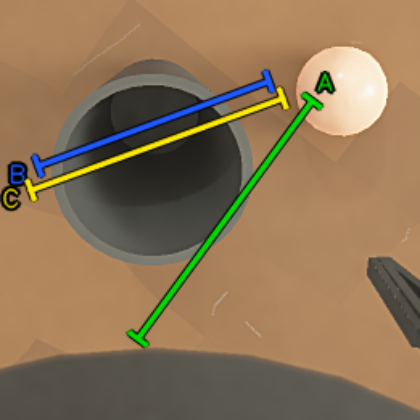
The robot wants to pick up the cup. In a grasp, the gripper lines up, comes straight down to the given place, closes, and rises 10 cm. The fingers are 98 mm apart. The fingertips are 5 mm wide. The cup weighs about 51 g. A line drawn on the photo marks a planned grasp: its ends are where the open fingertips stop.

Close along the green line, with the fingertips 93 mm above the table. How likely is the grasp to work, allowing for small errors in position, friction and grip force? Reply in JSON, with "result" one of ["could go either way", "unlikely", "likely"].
{"result": "unlikely"}
